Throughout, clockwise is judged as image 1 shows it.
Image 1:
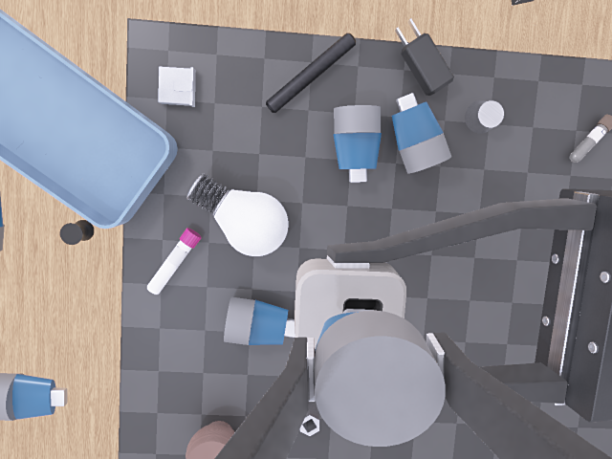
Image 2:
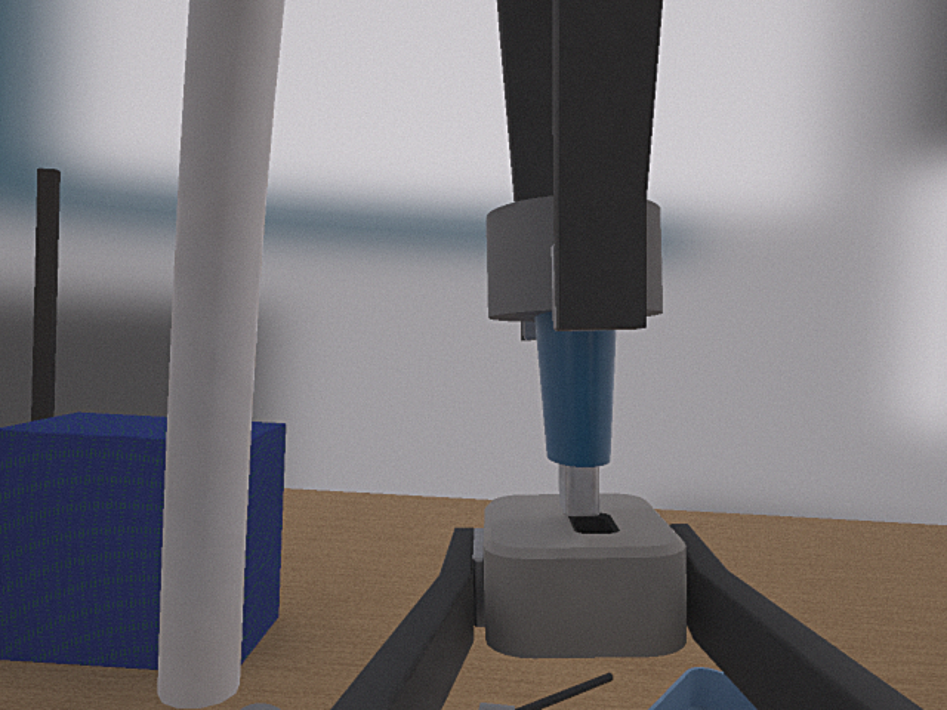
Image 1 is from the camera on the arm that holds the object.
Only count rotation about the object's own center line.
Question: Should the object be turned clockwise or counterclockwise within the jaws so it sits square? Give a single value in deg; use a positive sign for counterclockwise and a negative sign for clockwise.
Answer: 5
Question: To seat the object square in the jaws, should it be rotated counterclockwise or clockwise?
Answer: counterclockwise
